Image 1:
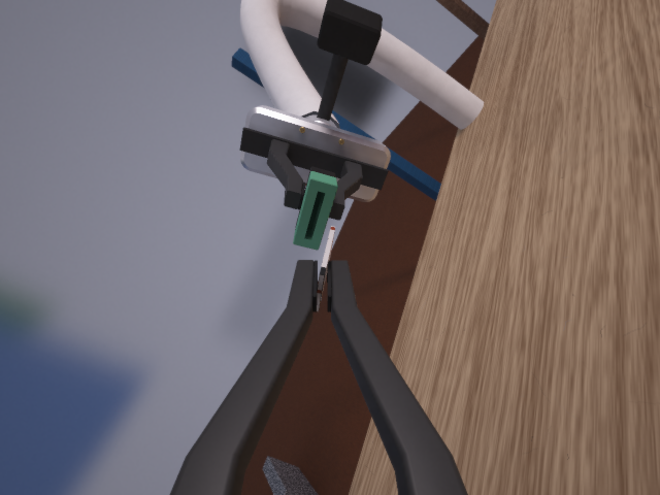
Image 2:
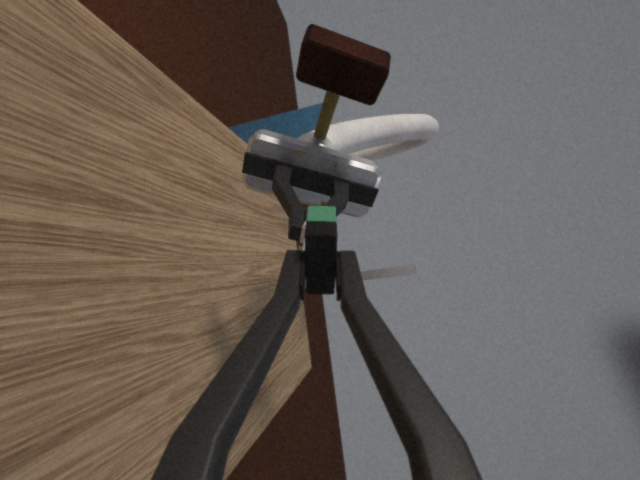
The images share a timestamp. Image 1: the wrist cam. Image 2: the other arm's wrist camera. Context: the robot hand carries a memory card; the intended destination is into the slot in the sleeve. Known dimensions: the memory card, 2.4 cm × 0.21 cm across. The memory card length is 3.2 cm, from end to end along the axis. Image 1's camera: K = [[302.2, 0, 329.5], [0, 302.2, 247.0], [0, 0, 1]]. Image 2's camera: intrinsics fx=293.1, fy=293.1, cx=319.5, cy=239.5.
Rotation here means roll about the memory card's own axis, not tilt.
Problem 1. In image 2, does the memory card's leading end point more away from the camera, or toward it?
Toward
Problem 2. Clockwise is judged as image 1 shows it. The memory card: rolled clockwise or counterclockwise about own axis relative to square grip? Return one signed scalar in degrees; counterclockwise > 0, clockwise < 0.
-6
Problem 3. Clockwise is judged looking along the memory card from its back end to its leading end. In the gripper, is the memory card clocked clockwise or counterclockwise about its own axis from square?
Clockwise
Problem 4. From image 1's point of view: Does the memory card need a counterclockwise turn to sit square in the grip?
Yes
